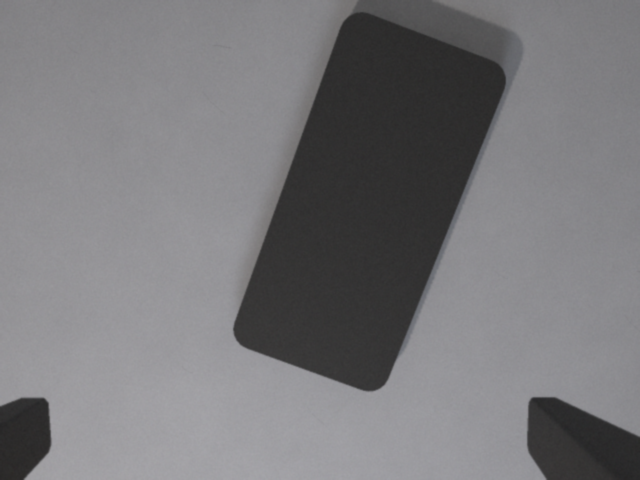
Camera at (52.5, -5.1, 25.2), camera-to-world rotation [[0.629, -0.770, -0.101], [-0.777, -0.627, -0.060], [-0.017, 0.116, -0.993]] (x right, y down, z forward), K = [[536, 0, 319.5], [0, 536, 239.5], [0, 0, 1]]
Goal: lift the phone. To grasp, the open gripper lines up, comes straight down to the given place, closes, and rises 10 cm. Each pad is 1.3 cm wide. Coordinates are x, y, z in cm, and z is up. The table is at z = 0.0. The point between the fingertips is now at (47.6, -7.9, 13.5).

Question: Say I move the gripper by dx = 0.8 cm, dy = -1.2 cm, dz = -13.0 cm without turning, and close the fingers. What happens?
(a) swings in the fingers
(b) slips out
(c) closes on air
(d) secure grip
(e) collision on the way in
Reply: d

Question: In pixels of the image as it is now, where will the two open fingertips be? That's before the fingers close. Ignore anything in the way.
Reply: (223, 299) and (455, 298)

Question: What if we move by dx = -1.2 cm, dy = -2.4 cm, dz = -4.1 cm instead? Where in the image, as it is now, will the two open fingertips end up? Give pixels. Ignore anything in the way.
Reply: (158, 438) and (512, 438)

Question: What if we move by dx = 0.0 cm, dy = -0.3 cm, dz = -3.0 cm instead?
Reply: (113, 381) and (496, 381)
